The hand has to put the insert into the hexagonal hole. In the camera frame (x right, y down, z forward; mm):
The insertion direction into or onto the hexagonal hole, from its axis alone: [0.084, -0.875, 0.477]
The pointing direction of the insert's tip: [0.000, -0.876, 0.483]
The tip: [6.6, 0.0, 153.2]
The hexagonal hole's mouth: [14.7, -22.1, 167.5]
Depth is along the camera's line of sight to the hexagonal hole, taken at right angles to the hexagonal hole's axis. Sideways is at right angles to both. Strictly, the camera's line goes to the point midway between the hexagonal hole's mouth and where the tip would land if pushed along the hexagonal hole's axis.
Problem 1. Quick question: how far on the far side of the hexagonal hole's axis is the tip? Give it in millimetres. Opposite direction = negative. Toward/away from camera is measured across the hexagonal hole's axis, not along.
-2.1
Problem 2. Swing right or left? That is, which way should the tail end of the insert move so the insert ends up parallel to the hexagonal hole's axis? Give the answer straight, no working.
left
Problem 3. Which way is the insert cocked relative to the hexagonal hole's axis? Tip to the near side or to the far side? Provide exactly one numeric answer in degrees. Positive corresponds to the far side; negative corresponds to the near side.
0
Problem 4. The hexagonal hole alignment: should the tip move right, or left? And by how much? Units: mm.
right, 5.8 mm
